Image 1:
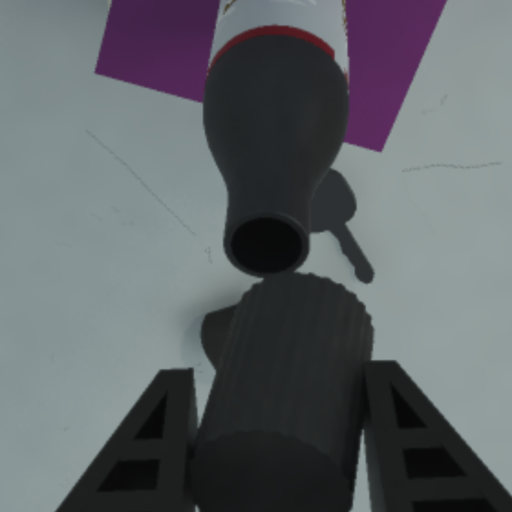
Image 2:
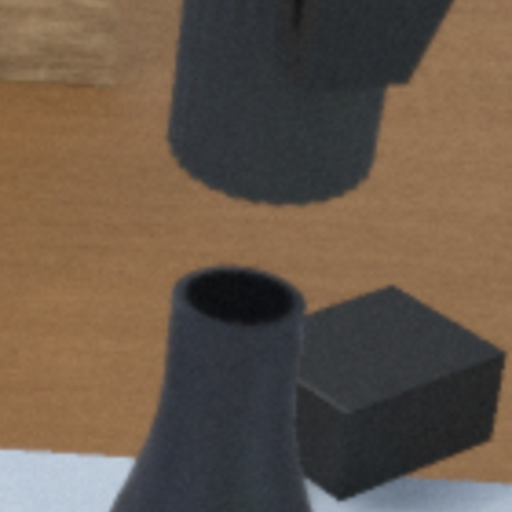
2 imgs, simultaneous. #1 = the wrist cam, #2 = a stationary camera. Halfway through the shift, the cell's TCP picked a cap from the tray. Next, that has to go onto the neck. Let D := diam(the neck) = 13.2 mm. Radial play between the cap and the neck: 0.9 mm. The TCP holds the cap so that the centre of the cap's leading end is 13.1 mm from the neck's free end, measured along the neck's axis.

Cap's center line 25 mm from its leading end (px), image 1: (274, 462)
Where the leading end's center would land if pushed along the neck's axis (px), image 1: (304, 269)
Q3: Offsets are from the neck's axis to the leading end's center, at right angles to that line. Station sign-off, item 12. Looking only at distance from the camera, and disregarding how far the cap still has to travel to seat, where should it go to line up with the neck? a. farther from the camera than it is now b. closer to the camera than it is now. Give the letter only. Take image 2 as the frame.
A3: b
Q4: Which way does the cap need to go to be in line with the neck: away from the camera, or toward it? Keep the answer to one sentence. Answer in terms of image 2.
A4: It needs to go toward the camera.
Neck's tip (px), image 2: (239, 296)
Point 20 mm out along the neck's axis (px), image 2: (259, 112)
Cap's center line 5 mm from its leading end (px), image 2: (276, 104)
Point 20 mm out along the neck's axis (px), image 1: (260, 338)
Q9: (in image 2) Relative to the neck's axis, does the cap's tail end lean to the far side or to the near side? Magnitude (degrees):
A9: Near side, 8 degrees
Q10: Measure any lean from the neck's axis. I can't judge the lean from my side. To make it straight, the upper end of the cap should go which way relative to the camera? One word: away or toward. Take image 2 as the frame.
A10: away
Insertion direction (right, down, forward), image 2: [-0.03, 0.90, 0.44]
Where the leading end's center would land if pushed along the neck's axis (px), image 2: (256, 264)
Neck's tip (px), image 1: (266, 246)
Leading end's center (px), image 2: (269, 147)
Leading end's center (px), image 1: (303, 328)
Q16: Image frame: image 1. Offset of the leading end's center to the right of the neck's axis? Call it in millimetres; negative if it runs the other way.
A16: 6.0
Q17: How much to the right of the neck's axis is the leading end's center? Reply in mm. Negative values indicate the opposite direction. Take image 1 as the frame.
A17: 6.0
